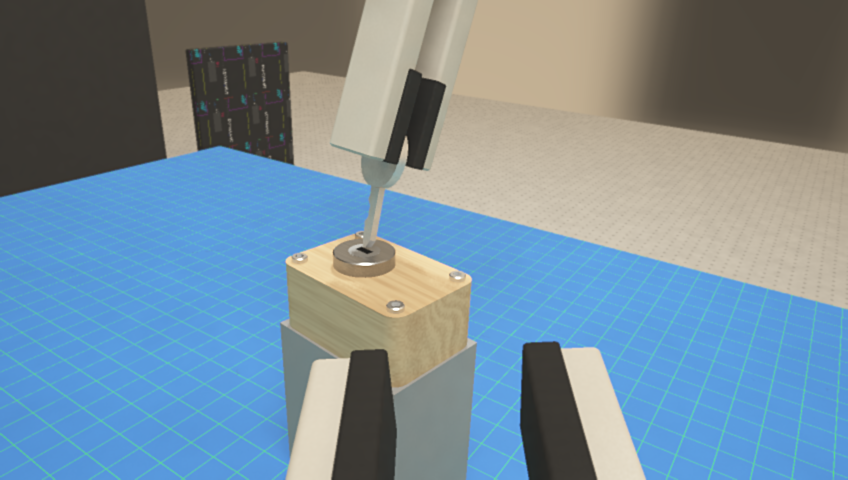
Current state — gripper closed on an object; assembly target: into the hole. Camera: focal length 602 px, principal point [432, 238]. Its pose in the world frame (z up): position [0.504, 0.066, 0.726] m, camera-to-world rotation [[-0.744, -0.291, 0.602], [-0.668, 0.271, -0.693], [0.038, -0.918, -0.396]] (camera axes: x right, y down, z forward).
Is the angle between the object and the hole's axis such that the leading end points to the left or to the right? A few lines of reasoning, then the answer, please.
Leading end at [366, 246]
30 mm back along its center line: [381, 169]
If it were straight, that would be at [366, 171]
The difference has a component of 14.9 px to the right
At about 2.72 px/mm, that's 14.9 / 2.72 = 5.5 mm
Its rear end leans asin(5.5 / 30) = 11° that way, so its leading end points to the left
Final answer: Left
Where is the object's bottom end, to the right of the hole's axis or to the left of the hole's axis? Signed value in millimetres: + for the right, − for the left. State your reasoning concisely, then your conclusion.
Leading end at [366, 246], hole at [364, 250]
Gap along the axis ≈ 1.1 mm
Pushed straight in, it lands at [366, 249]
Its miss has a component of 2.5 px to the right
Scale that way ≈ 2.64 px/mm
Offset = 2.5 / 2.64 = 0.9 mm
Final answer: 0.9
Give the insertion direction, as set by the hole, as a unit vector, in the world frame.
[0.00, 0.00, -1.00]
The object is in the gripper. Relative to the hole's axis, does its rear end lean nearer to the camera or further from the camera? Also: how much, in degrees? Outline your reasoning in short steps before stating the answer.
If it were straight, the object would be seen about 66° from end-on
It's seen about 83° from end-on
Its rear end leans 83 - 66 = 17° further from the camera, so its leading end points nearer to the camera
Final answer: Further, 17 deg
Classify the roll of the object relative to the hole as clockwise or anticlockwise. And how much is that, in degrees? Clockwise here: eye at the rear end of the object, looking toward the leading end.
Unclear from this view: probably between 23 deg clockwise and 6 deg anticlockwise. A closer look or another angle would help.
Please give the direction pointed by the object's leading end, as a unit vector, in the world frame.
[-0.09, 0.33, -0.94]
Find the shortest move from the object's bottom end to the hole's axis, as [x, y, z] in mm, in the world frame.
[0.0, 1.3, 0.0]
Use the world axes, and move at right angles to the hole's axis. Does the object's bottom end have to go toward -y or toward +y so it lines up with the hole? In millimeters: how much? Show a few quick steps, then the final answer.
Move to the right ≈ -1.0 mm, along [-0.67, -0.74, 0.00]
Move further from the camera ≈ -0.9 mm, along [0.74, -0.67, 0.00]
y: -1.0 × -0.74 + -0.9 × -0.67 = 1.3 mm
Final answer: +y, 1.3 mm
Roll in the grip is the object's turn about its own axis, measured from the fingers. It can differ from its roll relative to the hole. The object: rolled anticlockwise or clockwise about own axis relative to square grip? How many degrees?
Can't tell exactly from this view: probably between 41 deg clockwise and 11 deg clockwise. A closer look or another angle would help.
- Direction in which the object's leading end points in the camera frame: [-0.19, 0.98, 0.09]
